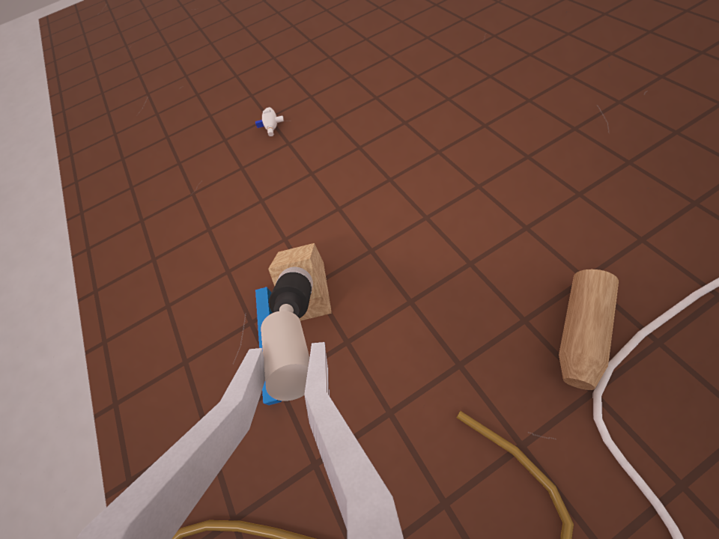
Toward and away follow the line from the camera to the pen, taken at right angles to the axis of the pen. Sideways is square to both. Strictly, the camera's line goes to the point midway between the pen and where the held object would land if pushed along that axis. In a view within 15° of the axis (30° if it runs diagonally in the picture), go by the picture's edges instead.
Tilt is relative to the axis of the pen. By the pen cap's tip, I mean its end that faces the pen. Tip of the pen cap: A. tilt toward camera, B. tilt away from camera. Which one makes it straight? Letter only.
B
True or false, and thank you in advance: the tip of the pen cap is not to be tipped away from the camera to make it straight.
False
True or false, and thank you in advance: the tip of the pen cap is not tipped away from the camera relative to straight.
True
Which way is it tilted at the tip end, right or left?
left
